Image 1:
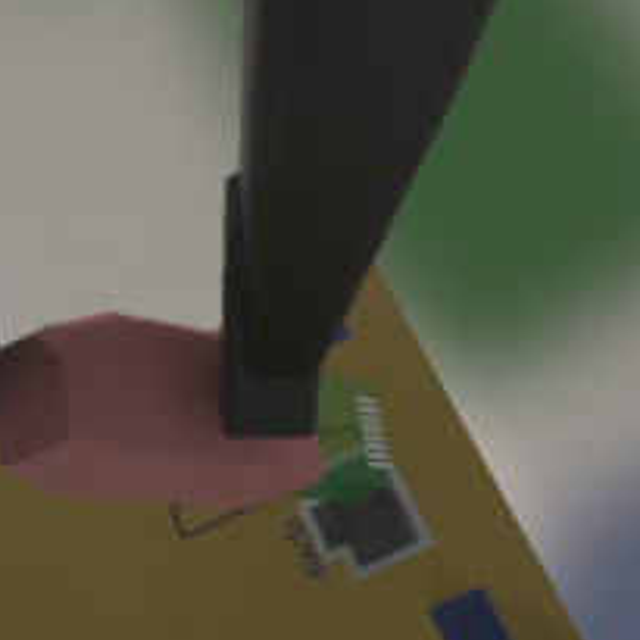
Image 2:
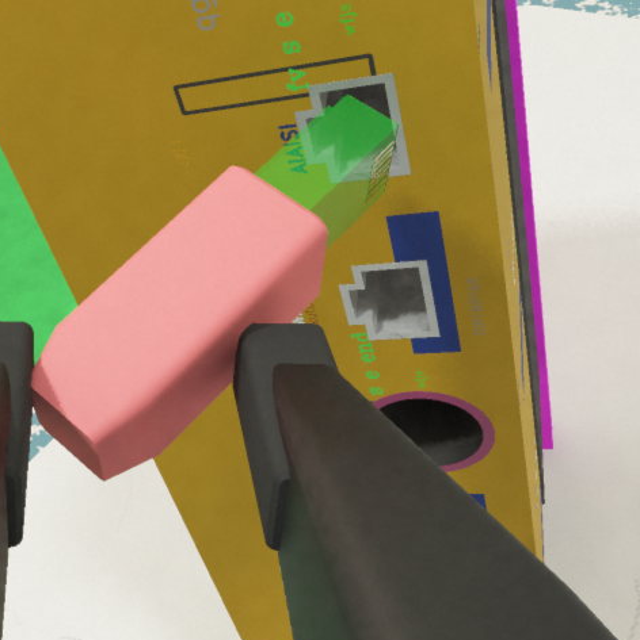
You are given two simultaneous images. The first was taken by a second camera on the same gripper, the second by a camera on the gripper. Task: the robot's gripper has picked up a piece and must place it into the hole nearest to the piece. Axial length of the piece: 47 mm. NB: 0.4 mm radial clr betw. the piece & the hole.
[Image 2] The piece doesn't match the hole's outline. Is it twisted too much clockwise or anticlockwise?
clockwise
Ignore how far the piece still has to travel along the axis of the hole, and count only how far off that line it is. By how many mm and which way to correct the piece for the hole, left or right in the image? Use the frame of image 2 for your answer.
1.0 mm left
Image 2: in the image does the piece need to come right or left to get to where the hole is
left
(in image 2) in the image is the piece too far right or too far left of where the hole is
too far right
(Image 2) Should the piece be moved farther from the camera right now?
Yes
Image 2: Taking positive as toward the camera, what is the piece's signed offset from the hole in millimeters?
+4.2 mm
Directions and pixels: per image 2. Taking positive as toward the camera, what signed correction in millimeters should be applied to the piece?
-4.2 mm
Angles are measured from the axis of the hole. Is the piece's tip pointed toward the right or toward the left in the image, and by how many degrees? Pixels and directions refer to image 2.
Toward the right, 33°
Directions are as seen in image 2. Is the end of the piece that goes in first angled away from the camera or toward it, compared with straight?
toward
